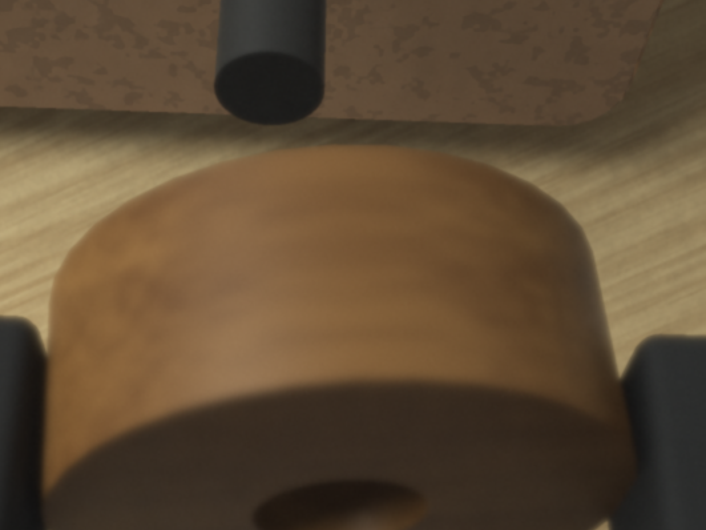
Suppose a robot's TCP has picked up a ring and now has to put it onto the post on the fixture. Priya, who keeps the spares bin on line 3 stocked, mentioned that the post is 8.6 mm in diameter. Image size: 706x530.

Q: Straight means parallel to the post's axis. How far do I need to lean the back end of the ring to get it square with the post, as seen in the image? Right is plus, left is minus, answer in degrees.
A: -5°
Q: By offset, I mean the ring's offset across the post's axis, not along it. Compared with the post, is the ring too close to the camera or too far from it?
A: Too close
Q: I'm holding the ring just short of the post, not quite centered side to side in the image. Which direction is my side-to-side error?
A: Rightward.
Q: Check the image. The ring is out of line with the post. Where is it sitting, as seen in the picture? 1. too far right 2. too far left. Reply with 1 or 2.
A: 1
